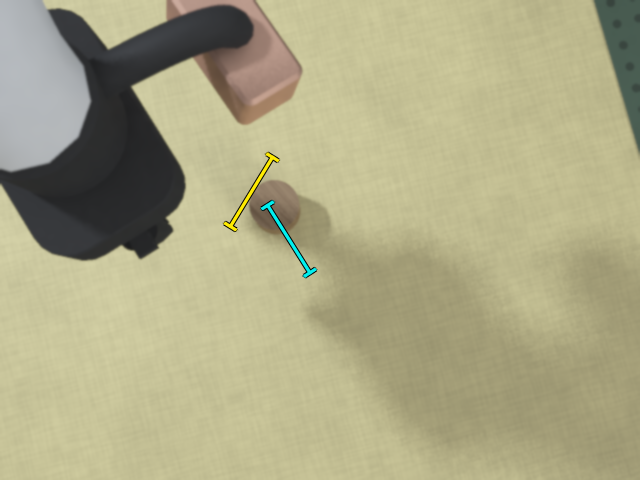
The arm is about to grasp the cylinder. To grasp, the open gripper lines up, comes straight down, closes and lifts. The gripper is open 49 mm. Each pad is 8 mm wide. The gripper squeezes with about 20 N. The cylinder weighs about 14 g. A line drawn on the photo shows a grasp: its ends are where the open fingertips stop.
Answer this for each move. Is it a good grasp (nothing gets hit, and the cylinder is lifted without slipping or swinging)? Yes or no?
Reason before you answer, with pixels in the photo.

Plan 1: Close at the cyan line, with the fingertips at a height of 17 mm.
Open fingertips: (267, 205) and (309, 272)
Way in: a finger hits the cylinder at (259, 203).
Answer: No
